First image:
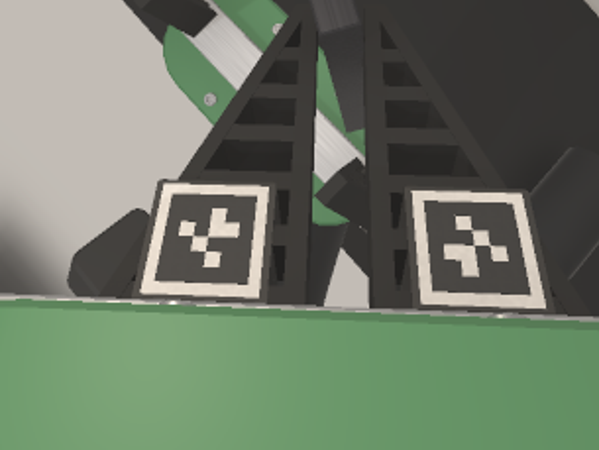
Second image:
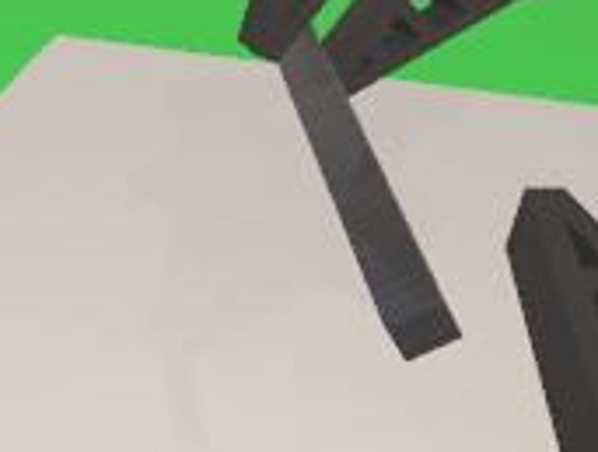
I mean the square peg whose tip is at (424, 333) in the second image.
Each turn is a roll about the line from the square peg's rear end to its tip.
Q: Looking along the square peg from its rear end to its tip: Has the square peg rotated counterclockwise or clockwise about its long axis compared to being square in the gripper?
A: Counterclockwise
